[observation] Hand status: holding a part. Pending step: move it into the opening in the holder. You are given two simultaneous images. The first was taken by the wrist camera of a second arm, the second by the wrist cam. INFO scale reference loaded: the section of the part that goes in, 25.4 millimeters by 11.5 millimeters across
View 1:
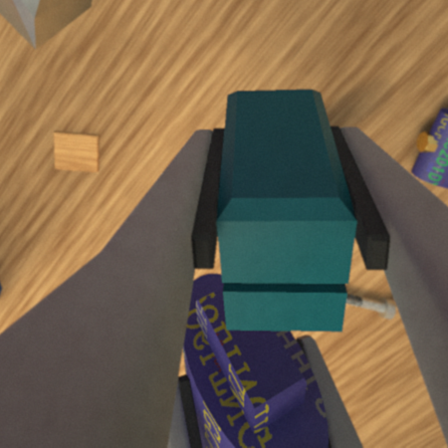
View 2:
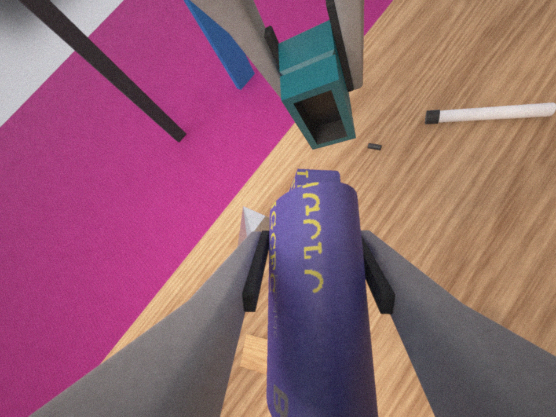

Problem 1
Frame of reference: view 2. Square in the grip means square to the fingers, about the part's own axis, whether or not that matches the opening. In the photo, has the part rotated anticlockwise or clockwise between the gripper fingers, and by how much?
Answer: It has rotated 10° clockwise between the fingers.
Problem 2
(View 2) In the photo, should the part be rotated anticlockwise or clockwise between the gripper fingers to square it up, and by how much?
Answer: It should be rotated 10° anticlockwise between the fingers.
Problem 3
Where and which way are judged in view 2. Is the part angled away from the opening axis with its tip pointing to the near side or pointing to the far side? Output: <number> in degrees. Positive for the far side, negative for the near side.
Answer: 0
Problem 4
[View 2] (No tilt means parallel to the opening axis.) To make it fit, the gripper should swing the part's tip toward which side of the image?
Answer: Left
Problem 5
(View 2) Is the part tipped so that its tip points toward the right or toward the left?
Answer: Its tip points toward the right.
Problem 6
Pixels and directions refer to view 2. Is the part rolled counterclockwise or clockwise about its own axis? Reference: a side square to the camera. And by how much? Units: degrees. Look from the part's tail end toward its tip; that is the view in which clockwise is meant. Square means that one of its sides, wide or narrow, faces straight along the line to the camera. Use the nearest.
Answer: Clockwise, 13°
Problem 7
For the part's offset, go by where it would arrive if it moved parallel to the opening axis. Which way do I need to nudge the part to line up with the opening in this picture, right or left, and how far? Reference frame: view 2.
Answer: Right, 6.8 mm
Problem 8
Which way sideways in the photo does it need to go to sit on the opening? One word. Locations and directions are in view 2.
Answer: right
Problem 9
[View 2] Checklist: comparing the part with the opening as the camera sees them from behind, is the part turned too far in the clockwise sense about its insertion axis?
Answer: Yes
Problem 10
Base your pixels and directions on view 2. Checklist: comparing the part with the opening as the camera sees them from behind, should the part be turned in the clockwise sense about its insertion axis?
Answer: No
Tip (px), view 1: (246, 335)
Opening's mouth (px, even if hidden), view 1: (277, 246)
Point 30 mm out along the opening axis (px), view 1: (277, 341)
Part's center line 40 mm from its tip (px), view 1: (244, 428)
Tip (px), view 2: (308, 186)
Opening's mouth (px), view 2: (323, 121)
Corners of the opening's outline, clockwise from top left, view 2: (293, 103), (331, 89), (347, 136), (317, 144)
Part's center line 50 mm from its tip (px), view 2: (313, 370)
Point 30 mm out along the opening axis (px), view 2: (332, 204)
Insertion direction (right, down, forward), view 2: [-0.04, -0.95, 0.32]
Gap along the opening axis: 23.8 mm
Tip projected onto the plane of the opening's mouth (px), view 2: (302, 123)
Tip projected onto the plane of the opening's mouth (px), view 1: (242, 257)
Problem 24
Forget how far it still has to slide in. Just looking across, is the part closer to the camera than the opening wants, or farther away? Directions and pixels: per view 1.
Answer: closer
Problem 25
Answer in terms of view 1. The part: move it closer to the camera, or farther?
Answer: Farther
